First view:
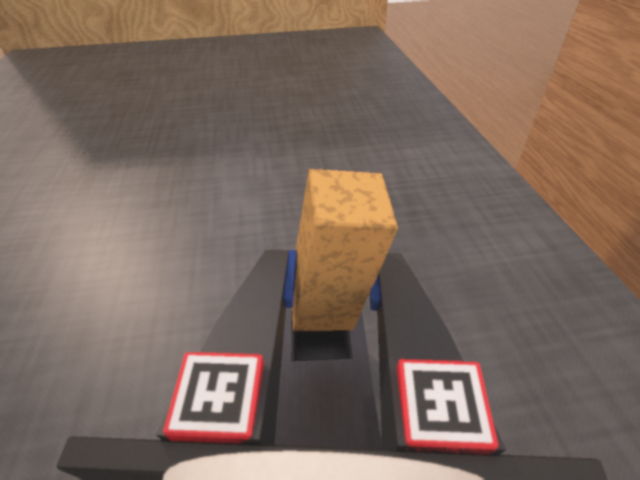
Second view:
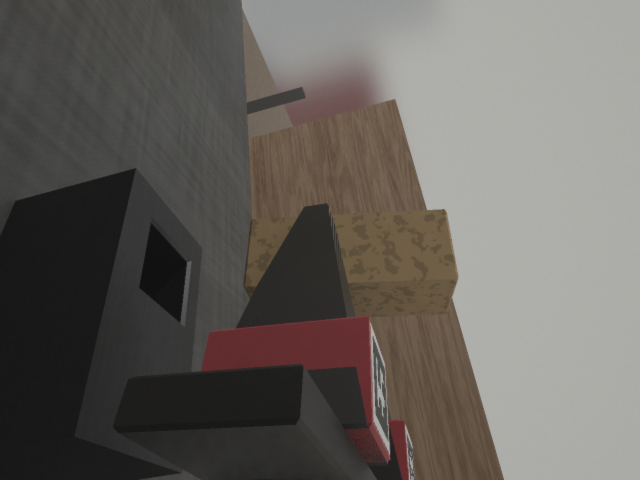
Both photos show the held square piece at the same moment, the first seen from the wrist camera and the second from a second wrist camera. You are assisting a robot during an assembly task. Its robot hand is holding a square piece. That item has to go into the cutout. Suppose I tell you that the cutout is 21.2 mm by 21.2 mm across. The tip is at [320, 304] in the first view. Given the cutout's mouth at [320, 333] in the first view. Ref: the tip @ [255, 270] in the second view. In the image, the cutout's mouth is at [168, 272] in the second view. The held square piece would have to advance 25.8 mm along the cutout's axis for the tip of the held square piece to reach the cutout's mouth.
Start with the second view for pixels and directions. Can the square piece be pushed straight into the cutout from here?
Not yet. Swing the square piece's rear end 10° toward the top of the picture and 4° toward the viewer, pivoting on its tip. Roll it 3° clockwise, as seen from its rear end. Move the square piece 5 mm toward the top of the picture and 3 mm away from the viewer. Then slide it straight in.
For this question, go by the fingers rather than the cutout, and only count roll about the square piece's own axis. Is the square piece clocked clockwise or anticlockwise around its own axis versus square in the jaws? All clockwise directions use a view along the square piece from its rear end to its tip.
Anticlockwise
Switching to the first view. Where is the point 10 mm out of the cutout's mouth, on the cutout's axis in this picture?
[320, 318]
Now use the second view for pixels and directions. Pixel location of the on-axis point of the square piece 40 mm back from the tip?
[408, 264]
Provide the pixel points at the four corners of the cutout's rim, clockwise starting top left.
[153, 221], [189, 261], [183, 322], [141, 286]
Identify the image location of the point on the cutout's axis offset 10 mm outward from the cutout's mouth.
[201, 265]
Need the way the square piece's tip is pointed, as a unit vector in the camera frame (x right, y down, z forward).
[-1.00, 0.05, 0.09]
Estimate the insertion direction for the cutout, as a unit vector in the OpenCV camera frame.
[-0.96, 0.22, 0.15]
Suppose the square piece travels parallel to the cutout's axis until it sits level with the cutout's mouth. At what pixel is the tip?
[166, 290]
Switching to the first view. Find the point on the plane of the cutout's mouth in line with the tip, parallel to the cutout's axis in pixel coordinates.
[321, 346]
